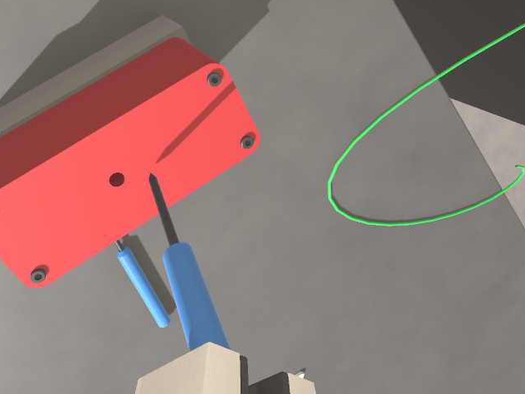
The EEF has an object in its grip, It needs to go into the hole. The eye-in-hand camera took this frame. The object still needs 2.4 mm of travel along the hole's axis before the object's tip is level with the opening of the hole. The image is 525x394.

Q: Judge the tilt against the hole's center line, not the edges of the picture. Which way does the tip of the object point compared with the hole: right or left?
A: Right

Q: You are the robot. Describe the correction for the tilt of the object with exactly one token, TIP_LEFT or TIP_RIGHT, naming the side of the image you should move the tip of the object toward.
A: TIP_LEFT

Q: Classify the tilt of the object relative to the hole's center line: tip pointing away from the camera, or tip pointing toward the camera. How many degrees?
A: Toward, 5 degrees

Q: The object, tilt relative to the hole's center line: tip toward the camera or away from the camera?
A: Toward

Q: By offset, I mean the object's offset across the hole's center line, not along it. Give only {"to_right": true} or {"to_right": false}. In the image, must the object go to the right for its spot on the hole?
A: {"to_right": false}

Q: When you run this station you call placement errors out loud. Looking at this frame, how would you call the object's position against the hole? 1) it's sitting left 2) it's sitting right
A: 2
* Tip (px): (150, 173)
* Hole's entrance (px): (117, 179)
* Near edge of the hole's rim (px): (114, 173)
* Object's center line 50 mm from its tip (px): (186, 281)
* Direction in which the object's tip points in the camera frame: [-0.31, -0.38, 0.87]
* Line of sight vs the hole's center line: 27 degrees
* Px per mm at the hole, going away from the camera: 2.7
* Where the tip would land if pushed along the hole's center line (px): (149, 170)
